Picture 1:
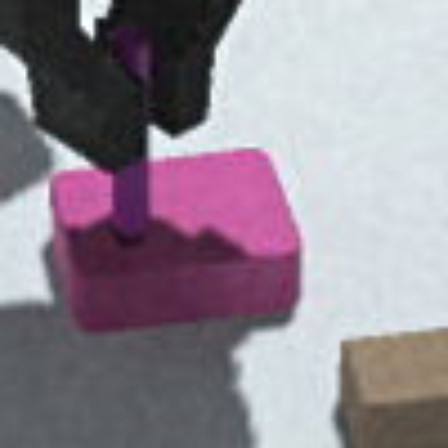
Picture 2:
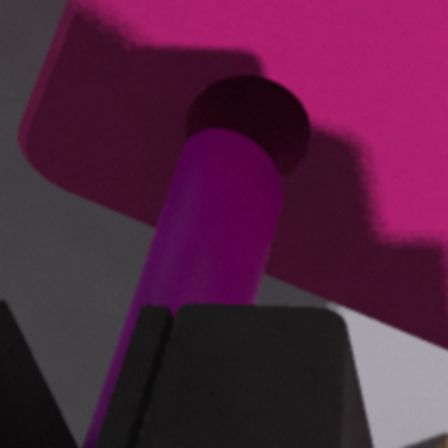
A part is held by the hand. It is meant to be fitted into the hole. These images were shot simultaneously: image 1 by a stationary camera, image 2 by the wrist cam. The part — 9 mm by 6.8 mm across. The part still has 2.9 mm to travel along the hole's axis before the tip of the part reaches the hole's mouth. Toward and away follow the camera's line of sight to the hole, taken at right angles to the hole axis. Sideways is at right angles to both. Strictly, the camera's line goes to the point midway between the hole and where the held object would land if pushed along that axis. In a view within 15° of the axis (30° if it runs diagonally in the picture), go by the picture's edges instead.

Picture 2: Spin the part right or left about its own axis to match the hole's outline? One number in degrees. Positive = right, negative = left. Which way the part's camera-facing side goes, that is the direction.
32
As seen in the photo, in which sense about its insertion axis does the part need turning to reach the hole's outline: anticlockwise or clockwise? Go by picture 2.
clockwise
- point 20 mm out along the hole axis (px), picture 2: (183, 350)
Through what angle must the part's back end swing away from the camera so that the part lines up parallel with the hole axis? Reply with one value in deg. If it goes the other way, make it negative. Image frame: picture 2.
0
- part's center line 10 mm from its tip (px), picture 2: (201, 281)
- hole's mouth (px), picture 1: (129, 230)
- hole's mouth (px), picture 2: (248, 132)
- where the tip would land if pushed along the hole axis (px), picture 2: (241, 149)
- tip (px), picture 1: (131, 224)
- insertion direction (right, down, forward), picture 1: [0.06, 0.80, 0.60]
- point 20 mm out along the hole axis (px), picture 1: (128, 152)
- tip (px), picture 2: (233, 176)
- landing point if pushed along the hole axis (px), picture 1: (131, 235)
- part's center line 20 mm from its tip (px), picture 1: (130, 146)
